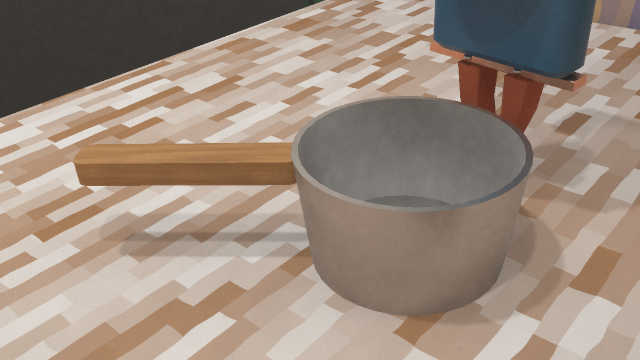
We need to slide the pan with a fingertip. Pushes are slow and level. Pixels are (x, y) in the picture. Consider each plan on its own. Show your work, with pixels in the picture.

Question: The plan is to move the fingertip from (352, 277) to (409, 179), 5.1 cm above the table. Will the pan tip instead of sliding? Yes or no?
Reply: Center of mass: (393, 209)
The push is 5.1 cm up, and the edge of the base is 5.5 cm past the center of mass.
Tipping takes table friction over about 1.1, and most tables have less.
Answer: No

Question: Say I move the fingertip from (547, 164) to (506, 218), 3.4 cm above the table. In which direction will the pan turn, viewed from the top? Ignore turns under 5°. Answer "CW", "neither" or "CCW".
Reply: Center of mass: (393, 209)
Looking along the push, its line passes 5.9 cm left of the center of mass.
Pushing on the left turns it clockwise.
Answer: CW
